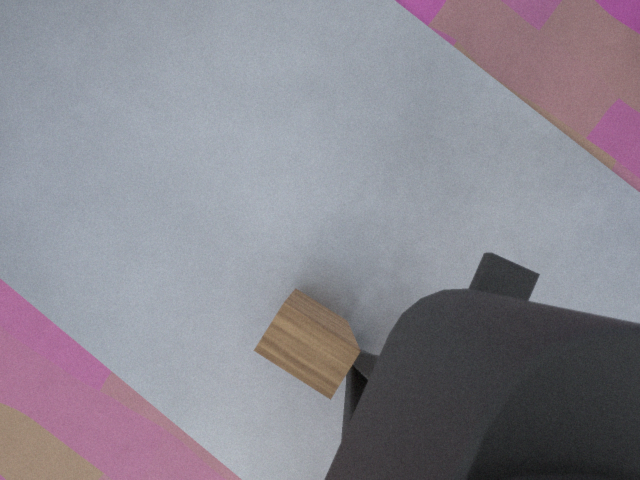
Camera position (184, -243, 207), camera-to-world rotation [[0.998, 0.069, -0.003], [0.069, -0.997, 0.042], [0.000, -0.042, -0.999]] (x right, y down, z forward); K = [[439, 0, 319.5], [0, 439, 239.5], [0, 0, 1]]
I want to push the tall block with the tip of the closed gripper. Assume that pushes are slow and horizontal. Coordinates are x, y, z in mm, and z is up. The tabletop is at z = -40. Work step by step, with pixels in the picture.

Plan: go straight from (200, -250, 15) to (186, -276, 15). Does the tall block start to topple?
Center of mass: (309, 332)
Path: (354, 278) to (318, 334)
The push is 55 mm up, and the edge of the base is 11 mm past the center of mass.
Tipping takes table friction over about 0.2, and most tables have more.
Answer: Yes
